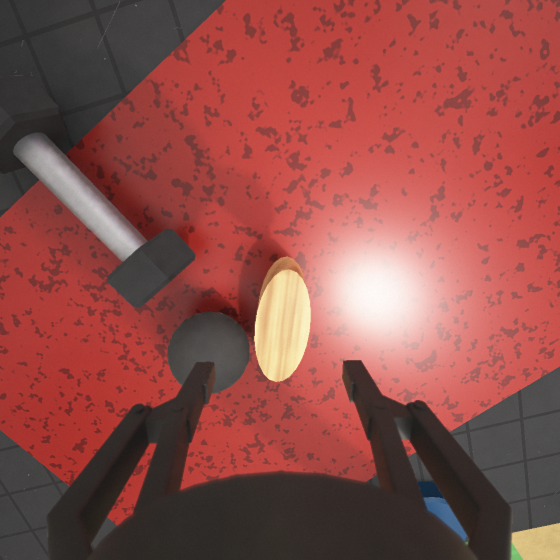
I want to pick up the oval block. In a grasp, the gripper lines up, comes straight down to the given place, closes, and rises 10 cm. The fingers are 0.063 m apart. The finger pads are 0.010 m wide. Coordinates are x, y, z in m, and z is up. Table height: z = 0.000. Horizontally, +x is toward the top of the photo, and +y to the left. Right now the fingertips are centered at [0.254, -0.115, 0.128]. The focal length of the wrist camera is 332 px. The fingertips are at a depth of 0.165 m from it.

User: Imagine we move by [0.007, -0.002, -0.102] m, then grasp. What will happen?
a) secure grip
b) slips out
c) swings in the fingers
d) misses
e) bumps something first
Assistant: a

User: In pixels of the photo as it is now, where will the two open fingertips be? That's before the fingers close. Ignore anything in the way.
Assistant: [240, 293] and [320, 292]

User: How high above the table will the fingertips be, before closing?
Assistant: 0.026 m
